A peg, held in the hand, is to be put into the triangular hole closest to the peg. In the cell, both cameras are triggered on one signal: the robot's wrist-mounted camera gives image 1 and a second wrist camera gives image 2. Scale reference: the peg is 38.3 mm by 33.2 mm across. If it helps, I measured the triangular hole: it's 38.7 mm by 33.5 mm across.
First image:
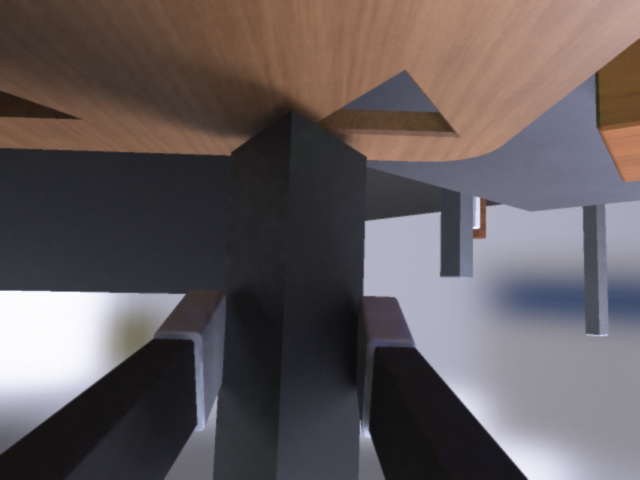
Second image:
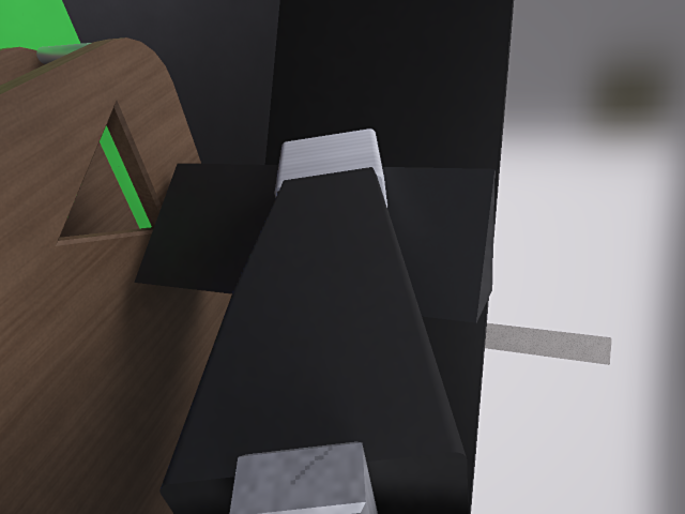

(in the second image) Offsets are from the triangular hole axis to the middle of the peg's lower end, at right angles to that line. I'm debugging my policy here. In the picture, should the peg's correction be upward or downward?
Upward
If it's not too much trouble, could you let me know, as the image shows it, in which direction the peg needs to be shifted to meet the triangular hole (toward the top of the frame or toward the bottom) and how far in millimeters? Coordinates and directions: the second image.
Toward the top of the frame, 11.5 mm
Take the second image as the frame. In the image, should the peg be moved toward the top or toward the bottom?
Top
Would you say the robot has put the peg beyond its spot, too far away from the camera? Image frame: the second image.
Yes
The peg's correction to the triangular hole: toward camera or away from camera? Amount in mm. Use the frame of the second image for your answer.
Toward camera, 21.1 mm.
